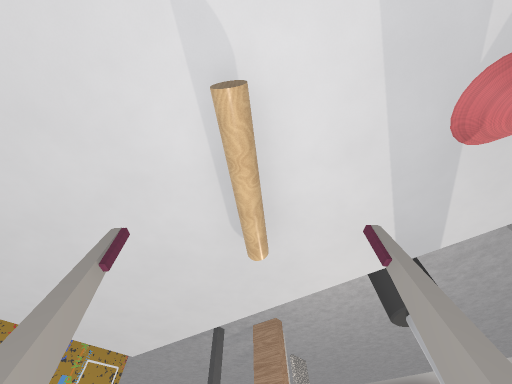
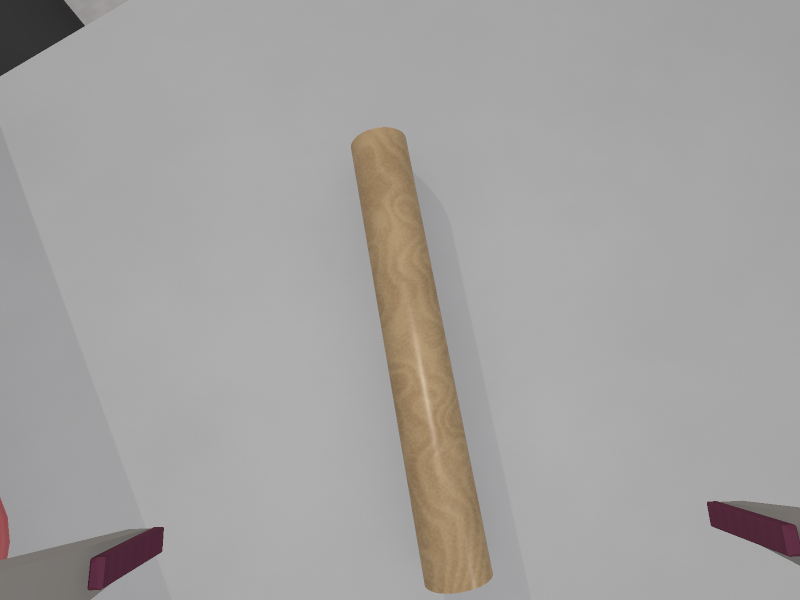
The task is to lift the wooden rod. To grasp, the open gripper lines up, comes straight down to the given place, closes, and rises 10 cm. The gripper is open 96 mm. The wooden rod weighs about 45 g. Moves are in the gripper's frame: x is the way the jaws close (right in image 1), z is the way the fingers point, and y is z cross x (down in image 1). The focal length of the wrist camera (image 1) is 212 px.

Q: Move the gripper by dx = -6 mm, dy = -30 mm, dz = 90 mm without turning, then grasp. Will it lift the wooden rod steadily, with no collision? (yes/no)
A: yes

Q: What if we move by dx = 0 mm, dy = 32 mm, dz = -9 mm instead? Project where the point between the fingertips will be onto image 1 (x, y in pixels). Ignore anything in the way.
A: (249, 290)

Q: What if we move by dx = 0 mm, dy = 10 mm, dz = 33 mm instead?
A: (248, 197)

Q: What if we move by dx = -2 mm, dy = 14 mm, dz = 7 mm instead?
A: (243, 238)

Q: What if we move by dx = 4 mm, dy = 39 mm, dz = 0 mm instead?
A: (257, 280)

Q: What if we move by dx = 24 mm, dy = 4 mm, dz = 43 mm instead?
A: (289, 179)

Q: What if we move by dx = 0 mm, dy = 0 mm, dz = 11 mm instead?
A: (248, 210)

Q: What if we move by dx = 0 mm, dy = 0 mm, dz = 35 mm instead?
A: (248, 181)

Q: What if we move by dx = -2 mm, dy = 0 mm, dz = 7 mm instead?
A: (243, 216)
